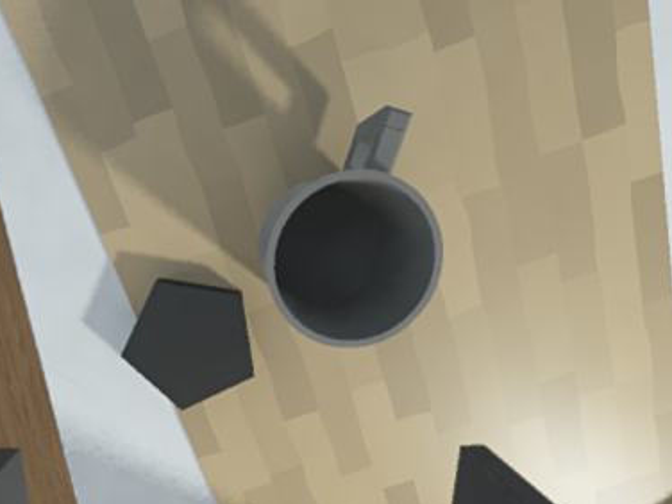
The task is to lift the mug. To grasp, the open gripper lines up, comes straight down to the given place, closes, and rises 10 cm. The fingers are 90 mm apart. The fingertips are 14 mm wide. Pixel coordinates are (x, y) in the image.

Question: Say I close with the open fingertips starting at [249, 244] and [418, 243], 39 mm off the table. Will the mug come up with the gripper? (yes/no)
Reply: yes
